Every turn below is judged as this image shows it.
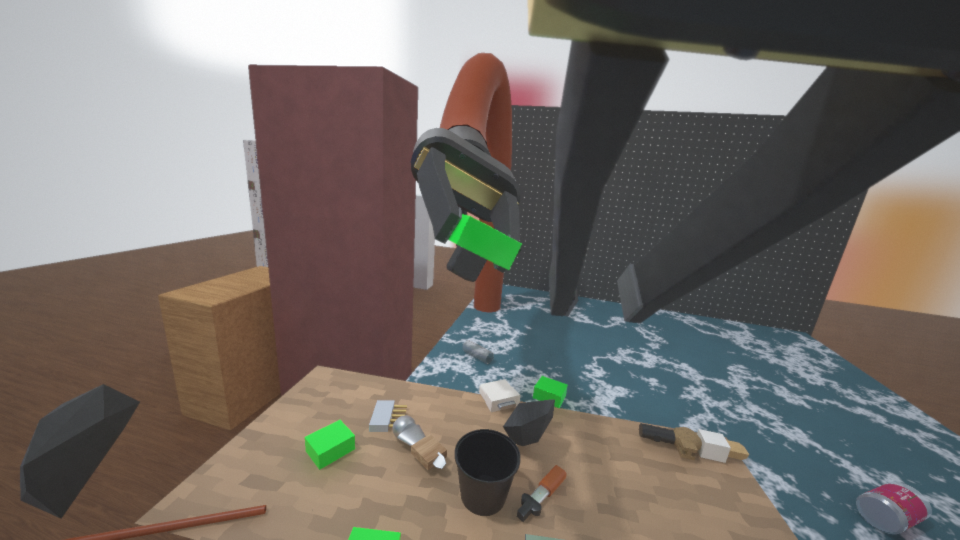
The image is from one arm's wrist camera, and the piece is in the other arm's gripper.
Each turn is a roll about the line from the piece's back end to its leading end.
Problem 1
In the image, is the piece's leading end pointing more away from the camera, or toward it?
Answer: Toward
